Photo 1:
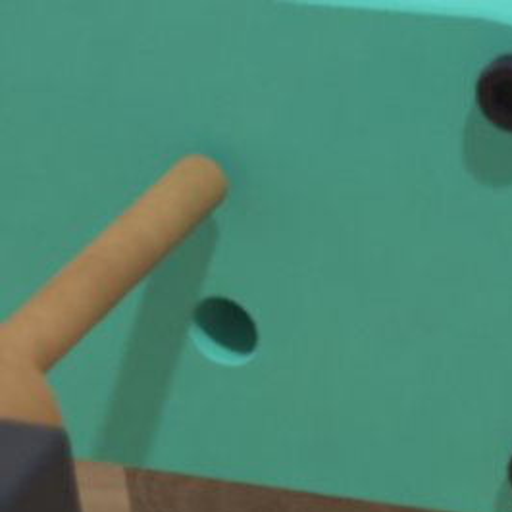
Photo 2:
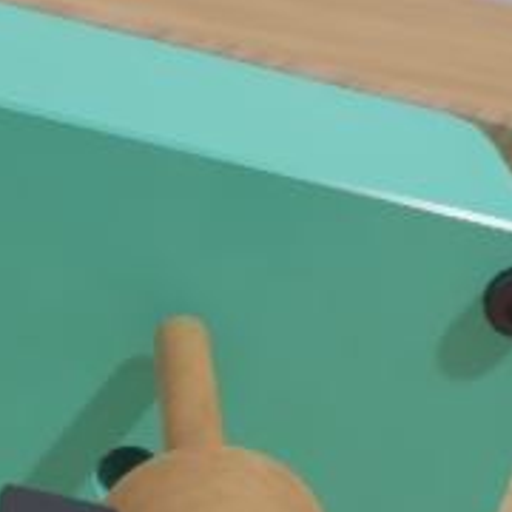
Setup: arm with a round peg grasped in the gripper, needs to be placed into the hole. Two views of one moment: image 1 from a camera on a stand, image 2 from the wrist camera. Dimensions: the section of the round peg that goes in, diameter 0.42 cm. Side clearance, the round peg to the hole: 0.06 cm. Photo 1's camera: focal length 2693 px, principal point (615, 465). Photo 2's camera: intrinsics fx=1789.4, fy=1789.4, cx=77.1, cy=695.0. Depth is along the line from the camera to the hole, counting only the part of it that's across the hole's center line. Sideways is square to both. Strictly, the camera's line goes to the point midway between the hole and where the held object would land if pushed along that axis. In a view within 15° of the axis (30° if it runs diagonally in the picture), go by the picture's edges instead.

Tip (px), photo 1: (201, 181)
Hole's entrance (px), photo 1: (223, 330)
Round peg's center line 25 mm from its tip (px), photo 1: (29, 343)
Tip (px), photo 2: (180, 340)
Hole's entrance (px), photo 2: (129, 477)
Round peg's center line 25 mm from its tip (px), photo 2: (198, 488)
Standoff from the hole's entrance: 1.4 mm
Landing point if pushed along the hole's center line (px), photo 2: (179, 333)
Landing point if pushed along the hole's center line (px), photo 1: (209, 173)
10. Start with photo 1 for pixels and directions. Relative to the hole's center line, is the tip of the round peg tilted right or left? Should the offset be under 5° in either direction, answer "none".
none
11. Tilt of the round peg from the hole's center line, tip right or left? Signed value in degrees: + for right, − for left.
0.0
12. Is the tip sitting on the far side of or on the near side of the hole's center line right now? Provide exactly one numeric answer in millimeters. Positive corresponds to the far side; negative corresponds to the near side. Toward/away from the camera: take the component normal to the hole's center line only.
-9.8
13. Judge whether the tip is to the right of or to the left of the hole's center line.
Left
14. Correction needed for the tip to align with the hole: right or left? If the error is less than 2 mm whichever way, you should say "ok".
Right
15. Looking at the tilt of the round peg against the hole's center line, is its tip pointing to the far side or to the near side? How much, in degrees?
0.0°
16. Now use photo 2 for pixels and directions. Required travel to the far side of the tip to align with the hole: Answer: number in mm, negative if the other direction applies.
12.2
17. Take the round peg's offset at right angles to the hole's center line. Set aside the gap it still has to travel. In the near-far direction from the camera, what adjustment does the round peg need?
Move it farther from the camera.
